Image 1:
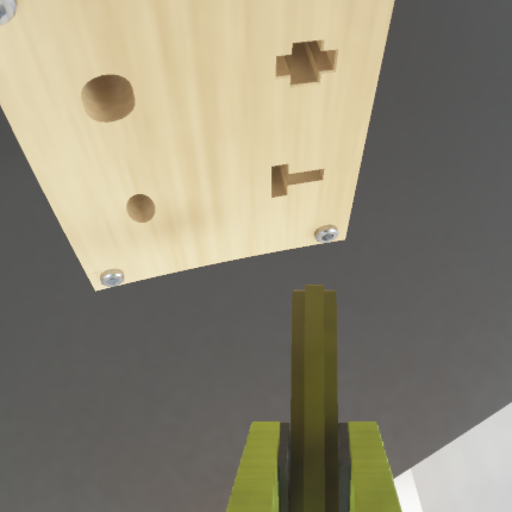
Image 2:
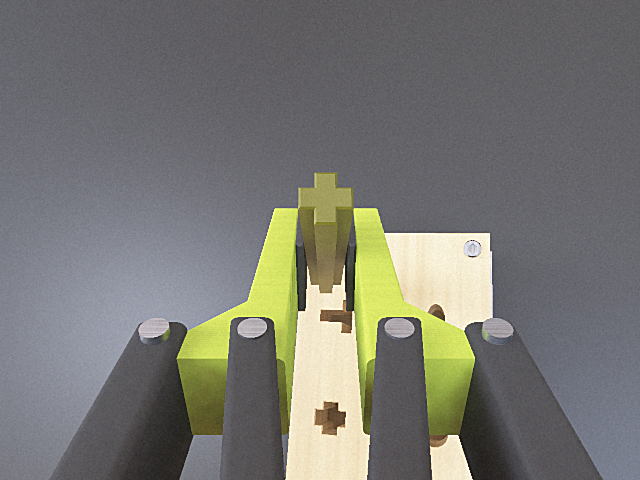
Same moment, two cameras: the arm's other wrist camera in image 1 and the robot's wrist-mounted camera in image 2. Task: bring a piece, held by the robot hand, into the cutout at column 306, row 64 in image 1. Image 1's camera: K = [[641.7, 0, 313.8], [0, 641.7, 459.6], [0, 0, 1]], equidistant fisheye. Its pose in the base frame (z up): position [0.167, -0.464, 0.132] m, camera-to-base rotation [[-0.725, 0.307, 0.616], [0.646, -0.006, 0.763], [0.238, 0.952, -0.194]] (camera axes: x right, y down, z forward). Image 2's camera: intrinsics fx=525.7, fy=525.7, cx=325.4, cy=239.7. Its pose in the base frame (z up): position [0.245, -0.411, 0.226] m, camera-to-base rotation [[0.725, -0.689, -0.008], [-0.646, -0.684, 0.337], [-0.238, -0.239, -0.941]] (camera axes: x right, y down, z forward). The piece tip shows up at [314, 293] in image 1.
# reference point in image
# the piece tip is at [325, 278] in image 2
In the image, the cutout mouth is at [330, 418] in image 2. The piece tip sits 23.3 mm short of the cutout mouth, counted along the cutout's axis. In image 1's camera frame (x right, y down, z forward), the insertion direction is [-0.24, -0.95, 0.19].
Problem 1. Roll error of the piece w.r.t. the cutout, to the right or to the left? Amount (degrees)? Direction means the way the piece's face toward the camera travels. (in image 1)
4° left
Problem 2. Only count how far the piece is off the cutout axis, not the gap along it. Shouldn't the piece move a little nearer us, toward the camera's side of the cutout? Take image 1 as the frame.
Yes
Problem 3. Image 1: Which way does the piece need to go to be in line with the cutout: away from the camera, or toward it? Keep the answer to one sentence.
It needs to go toward the camera.
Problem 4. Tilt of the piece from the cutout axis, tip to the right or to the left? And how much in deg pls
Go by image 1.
14° right
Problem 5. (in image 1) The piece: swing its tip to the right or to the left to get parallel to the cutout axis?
Left
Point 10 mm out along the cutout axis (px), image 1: [320, 104]
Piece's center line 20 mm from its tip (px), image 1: [314, 385]
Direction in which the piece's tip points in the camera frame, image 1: [0.00, -0.98, 0.20]
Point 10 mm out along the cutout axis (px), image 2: [322, 421]
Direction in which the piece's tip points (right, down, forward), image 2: [0.00, 0.25, 0.97]
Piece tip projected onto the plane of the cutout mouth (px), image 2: [342, 290]
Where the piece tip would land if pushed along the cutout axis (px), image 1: [288, 203]
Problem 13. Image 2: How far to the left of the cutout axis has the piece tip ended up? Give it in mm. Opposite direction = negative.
-4.3
